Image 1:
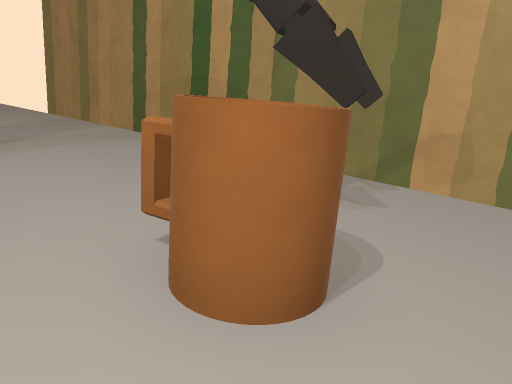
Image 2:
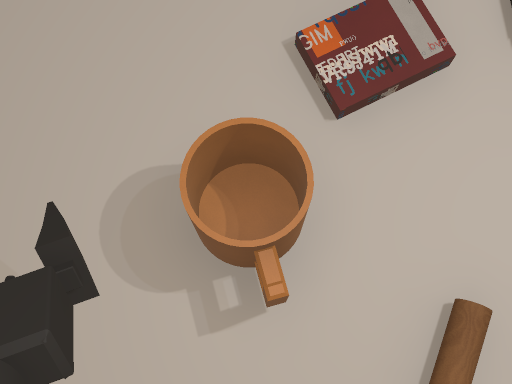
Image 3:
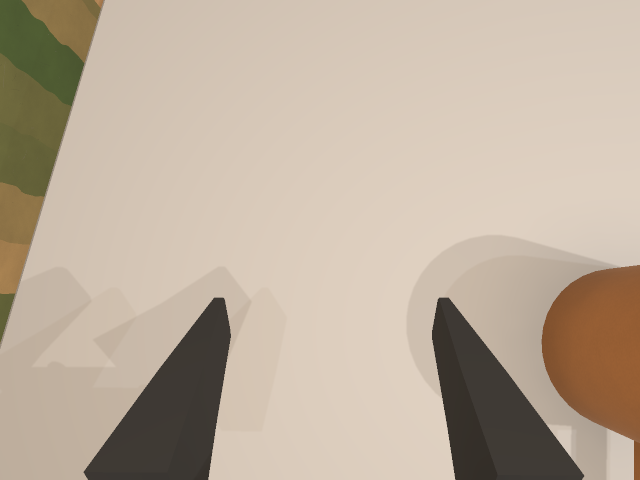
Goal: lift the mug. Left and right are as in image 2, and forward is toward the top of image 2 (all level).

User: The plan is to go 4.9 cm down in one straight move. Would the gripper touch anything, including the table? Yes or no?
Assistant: No
